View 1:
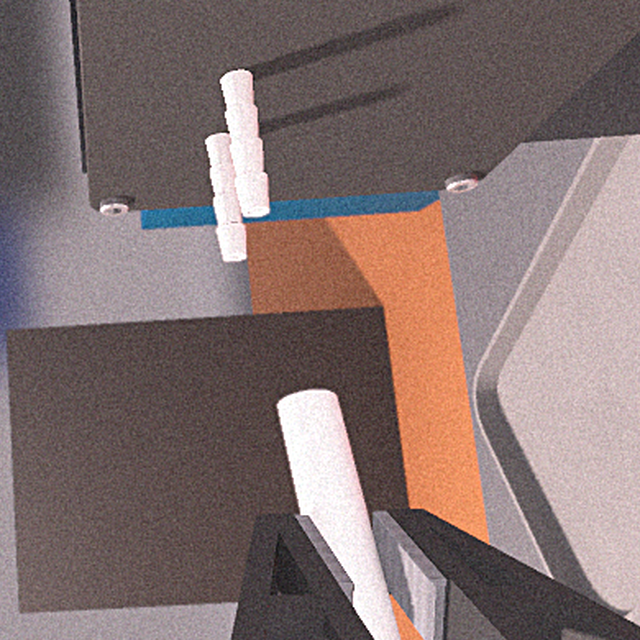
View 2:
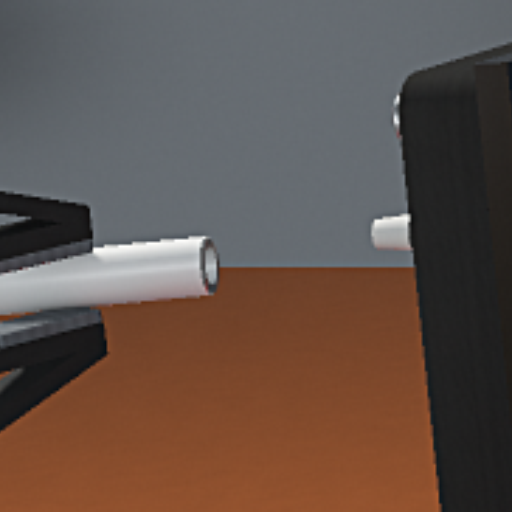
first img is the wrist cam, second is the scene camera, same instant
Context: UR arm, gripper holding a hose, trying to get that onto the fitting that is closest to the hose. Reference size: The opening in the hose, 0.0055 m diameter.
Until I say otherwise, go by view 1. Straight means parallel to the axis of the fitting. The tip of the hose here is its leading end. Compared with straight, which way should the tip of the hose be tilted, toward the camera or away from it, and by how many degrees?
Toward the camera, 11°

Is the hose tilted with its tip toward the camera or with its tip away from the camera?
It's tilted 11° with its tip away from the camera.

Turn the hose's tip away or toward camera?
toward

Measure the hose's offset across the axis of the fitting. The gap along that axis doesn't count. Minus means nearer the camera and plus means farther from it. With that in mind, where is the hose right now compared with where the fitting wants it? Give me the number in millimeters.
+4.2 mm

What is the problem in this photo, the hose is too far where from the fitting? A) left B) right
B

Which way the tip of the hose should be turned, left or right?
It should be turned to the right.

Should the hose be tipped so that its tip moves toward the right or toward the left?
Its tip should move toward the right.
